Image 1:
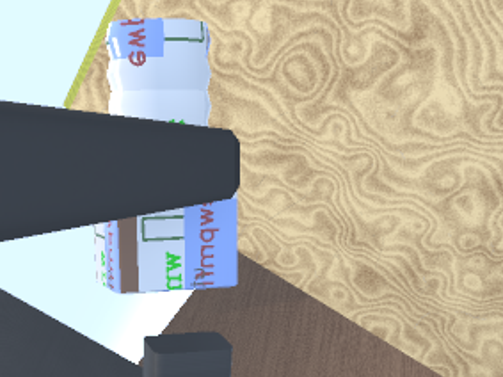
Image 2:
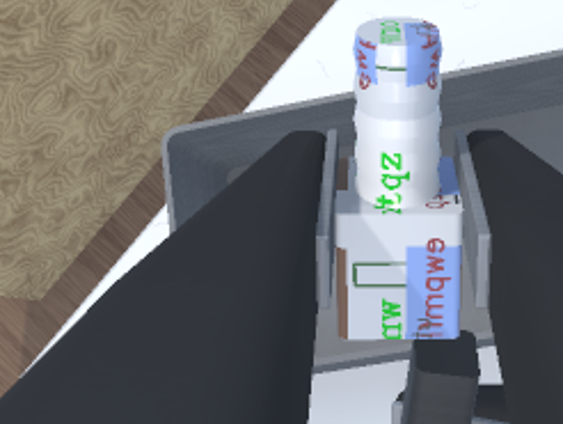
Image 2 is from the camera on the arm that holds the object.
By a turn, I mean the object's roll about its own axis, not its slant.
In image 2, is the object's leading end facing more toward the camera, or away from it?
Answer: Away
